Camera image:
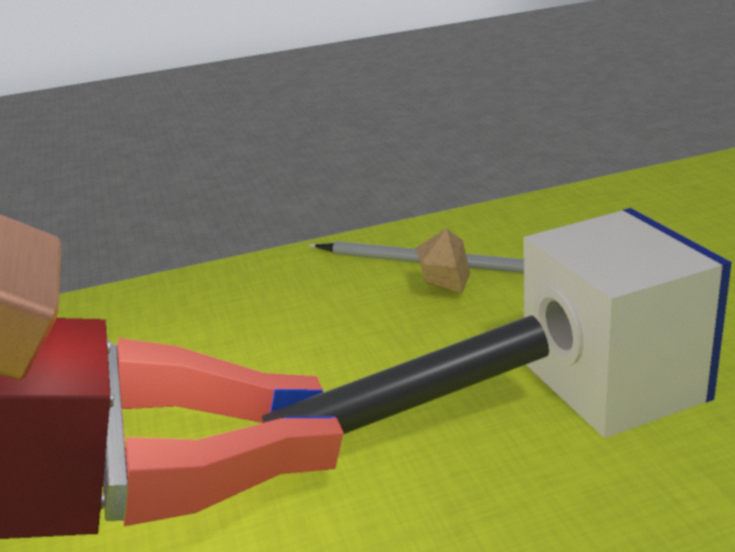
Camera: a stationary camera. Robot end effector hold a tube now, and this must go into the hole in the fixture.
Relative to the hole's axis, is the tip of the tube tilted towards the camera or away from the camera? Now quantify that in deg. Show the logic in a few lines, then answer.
If it were straight, the tube would be seen about 63° from end-on
It's seen about 72° from end-on
Its rear end leans 72 - 63 = 9° away from the camera, so its tip points towards the camera
So: 9° towards

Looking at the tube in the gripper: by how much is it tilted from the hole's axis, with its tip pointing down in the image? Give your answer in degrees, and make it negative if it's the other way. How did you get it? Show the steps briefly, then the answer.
Tip at (538, 335)
50 mm back along its center line: (422, 379)
If it were straight, that would be at (424, 371)
The difference has a component of 8.0 px down in the image
At about 2.64 px/mm, that's 8.0 / 2.64 = 3.0 mm
Its rear end leans asin(3.0 / 50) = 3° that way, so its tip points up in the image
So: -3
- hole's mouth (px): (555, 326)
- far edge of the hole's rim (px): (543, 330)
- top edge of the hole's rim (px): (547, 302)
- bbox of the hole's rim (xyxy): [541, 301, 569, 351]
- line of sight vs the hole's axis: 62°
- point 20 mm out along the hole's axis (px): (511, 340)
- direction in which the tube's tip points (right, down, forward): [0.93, -0.33, 0.16]
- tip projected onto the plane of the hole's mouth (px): (557, 330)
